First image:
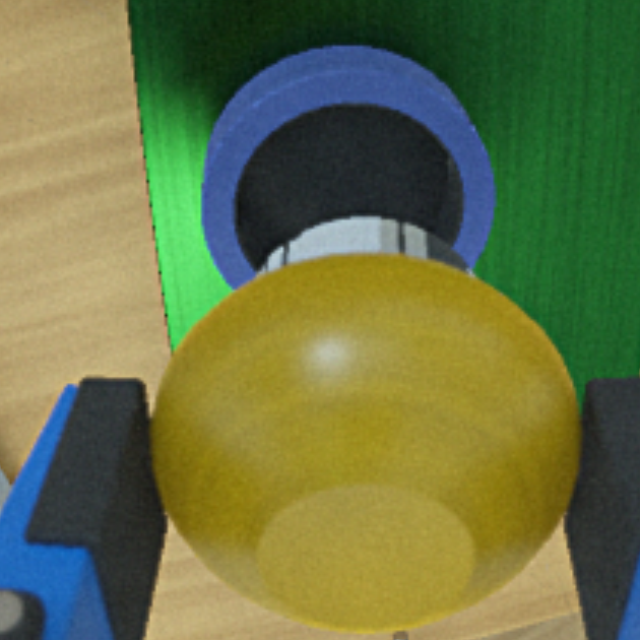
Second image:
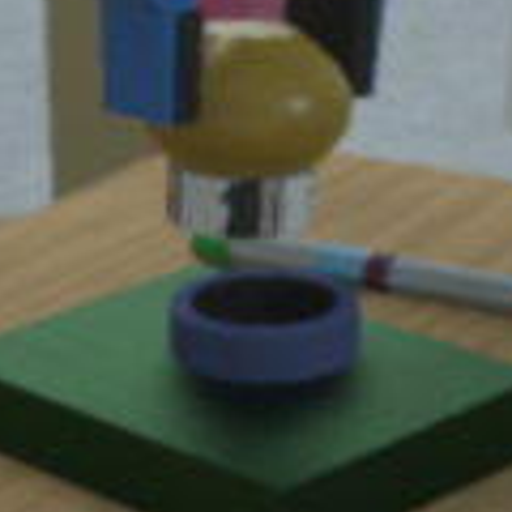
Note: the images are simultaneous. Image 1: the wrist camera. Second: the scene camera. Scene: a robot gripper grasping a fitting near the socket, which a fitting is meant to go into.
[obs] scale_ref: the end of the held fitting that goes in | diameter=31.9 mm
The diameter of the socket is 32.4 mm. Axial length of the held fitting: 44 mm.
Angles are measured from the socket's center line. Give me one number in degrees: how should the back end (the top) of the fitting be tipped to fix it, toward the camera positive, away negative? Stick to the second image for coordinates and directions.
+5°
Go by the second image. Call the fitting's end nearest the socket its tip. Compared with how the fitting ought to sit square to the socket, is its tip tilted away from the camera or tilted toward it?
Toward it
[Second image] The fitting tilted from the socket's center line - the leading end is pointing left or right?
left
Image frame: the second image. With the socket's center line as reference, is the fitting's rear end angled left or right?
right
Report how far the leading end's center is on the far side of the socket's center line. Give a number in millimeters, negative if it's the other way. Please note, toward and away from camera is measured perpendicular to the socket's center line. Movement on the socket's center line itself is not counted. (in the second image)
5.1
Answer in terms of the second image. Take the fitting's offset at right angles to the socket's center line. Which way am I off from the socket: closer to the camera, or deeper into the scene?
Deeper into the scene.
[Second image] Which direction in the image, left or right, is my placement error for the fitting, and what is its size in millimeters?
Left, 5.7 mm
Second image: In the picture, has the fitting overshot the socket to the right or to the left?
It has overshot to the left.
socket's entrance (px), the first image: [349, 212]
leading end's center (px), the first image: [365, 318]
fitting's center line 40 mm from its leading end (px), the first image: [365, 537]
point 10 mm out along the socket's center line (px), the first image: [357, 244]
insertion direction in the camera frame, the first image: [-0.11, -0.44, 0.89]
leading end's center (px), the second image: [237, 222]
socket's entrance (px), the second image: [263, 300]
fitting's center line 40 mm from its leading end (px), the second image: [247, 45]
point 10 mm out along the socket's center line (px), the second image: [263, 258]
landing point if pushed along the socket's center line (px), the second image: [238, 292]
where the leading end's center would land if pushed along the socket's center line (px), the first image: [353, 258]
